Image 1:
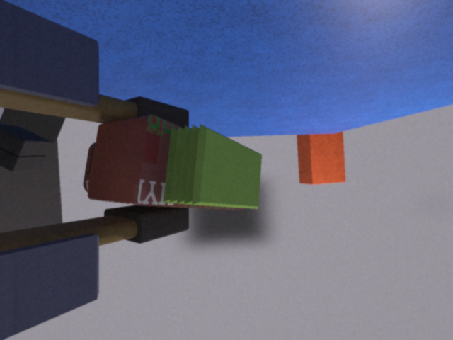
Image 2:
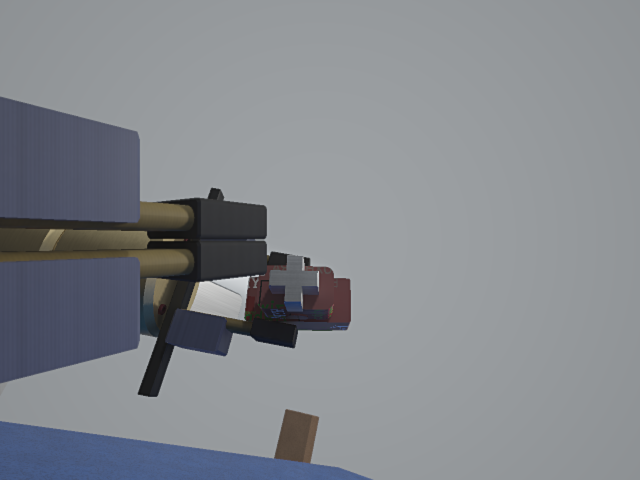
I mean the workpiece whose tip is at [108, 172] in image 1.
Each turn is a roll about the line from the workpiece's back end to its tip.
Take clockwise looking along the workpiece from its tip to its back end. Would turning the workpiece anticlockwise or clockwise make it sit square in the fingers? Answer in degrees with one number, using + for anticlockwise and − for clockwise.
-9
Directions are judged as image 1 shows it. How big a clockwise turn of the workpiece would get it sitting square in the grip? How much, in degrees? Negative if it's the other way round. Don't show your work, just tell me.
-9
